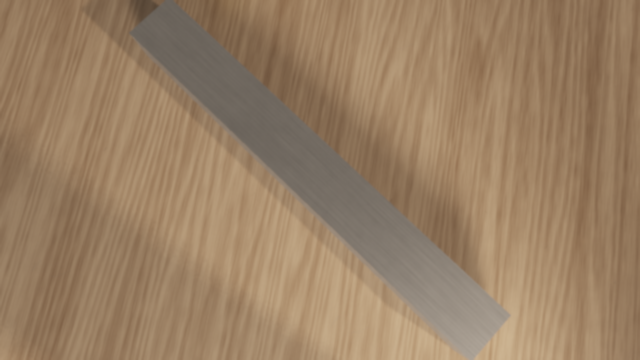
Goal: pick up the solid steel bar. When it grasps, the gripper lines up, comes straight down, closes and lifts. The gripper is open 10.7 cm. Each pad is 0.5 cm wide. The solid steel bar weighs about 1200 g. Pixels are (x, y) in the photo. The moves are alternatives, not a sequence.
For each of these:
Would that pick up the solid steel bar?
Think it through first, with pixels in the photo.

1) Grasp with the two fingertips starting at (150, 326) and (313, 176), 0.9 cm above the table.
Way in: a finger hits the solid steel bar at (316, 159).
Answer: No

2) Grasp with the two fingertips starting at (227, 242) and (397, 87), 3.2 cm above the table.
Way in: clear.
Between the pads: nothing. They close 0.6 cm short of it.
Answer: No
